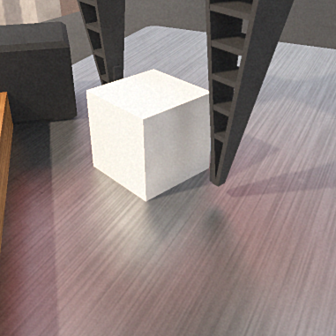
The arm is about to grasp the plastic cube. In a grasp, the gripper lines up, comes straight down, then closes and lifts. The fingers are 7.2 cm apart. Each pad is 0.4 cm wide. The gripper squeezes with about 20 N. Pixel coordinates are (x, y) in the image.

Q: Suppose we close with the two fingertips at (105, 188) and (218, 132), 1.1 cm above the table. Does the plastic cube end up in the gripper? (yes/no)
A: yes
